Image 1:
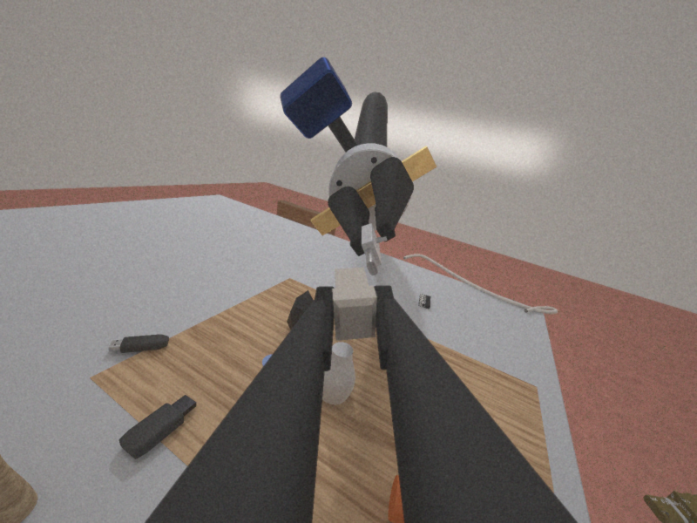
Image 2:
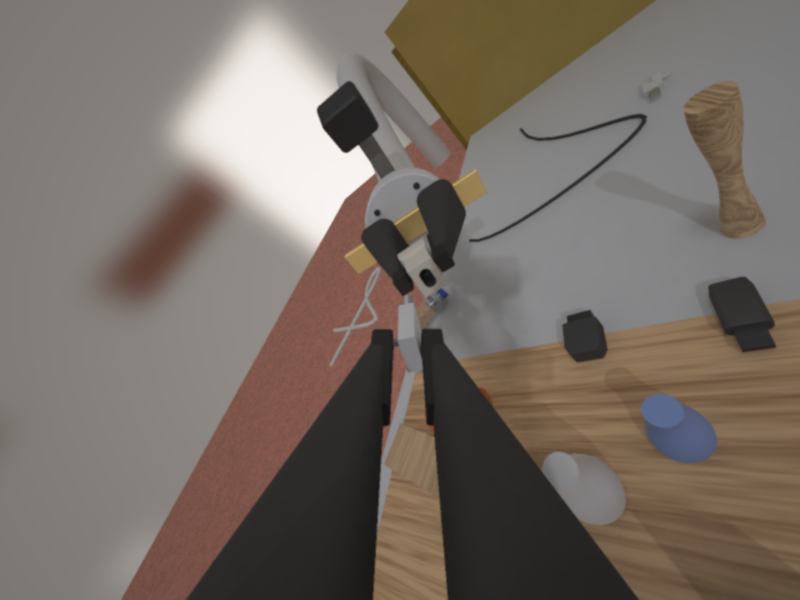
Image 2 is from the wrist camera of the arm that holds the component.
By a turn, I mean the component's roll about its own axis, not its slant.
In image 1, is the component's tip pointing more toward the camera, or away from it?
Toward
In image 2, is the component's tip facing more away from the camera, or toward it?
Away
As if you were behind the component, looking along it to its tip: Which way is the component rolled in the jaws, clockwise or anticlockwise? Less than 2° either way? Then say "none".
Anticlockwise
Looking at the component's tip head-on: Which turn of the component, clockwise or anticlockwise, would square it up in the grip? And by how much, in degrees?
13° anticlockwise
